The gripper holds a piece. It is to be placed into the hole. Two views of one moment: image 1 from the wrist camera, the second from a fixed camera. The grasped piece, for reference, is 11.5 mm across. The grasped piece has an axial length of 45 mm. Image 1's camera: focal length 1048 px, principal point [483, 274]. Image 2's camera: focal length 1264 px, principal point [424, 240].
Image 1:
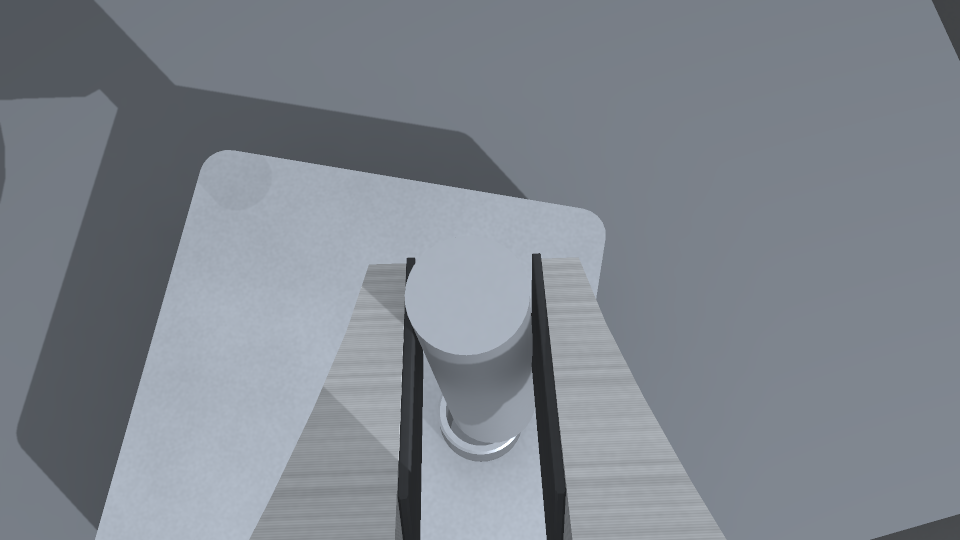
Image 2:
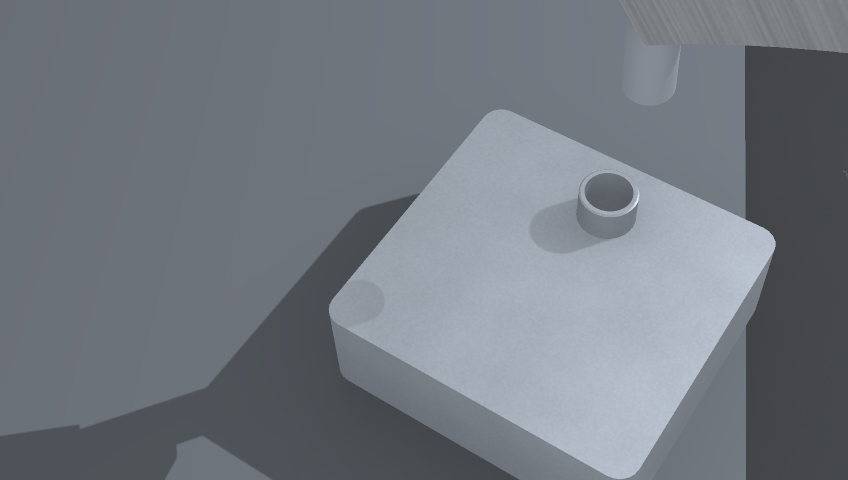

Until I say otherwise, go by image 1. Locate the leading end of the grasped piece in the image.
[492, 399]
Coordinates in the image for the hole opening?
[480, 410]
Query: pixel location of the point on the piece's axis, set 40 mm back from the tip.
[470, 310]
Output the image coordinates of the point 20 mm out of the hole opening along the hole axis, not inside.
[479, 386]
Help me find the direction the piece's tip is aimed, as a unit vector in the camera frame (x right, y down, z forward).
[0.06, 0.33, 0.94]
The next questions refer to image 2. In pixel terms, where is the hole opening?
[609, 192]
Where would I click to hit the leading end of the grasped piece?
[648, 85]
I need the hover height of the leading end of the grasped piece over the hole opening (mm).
37.7 mm
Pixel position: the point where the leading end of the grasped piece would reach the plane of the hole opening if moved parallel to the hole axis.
[632, 192]
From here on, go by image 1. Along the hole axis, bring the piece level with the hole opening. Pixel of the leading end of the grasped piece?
[491, 442]
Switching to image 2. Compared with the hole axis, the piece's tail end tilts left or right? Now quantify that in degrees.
left, 2°
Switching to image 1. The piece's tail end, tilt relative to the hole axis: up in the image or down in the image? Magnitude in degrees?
up, 1°
